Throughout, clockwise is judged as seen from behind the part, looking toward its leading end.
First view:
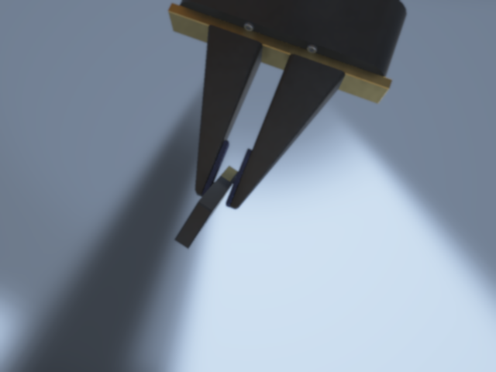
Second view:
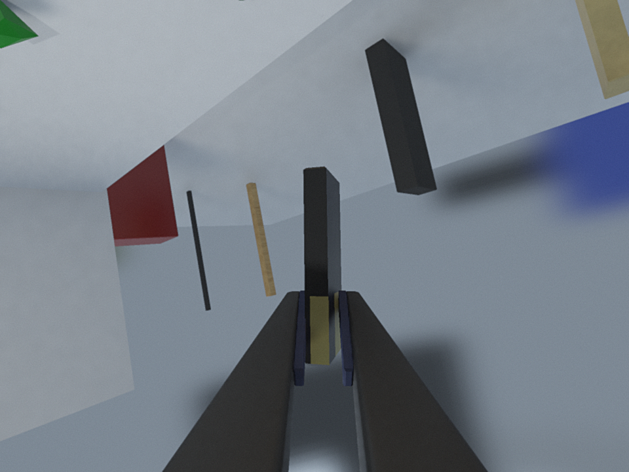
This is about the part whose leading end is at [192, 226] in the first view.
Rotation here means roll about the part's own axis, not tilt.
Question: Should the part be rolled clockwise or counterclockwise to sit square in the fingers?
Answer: Clockwise

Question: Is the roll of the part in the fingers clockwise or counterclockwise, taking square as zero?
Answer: Counterclockwise

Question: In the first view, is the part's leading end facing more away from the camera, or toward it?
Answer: Toward
